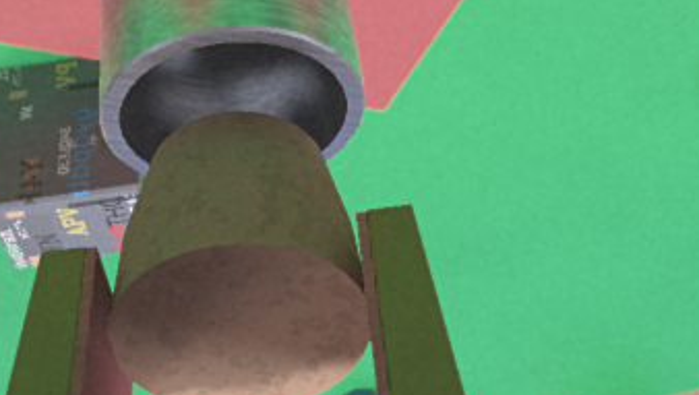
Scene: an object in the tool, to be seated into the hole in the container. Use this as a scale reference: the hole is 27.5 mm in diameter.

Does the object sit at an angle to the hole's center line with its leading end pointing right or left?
Right
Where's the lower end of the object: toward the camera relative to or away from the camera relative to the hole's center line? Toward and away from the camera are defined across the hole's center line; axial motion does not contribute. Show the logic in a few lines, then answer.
Leading end at (238, 177), hole at (234, 117)
Gap along the axis ≈ 3.9 mm
Pushed straight in, it lands at (236, 151)
Its miss has a component of 34.2 px away from the camera
Scale that way ≈ 4.91 px/mm
Offset = 34.2 / 4.91 = 7.0 mm
=> Away
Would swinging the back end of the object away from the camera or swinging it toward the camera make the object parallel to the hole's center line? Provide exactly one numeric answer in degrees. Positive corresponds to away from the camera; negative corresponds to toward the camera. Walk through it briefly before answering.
Leading end at (238, 177)
20 mm back along its center line: (240, 304)
If it were straight, that would be at (250, 323)
The difference has a component of 16.3 px toward the camera
At about 4.44 px/mm, that's 16.3 / 4.44 = 3.7 mm
Its back end leans asin(3.7 / 20) = 11° that way, so its leading end points away from the camera
=> +11
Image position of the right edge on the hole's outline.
(347, 107)
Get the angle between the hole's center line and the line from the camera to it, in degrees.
52 deg
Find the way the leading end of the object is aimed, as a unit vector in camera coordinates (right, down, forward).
[-0.08, -0.62, 0.78]
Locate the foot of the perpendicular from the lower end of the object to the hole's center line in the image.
(236, 143)
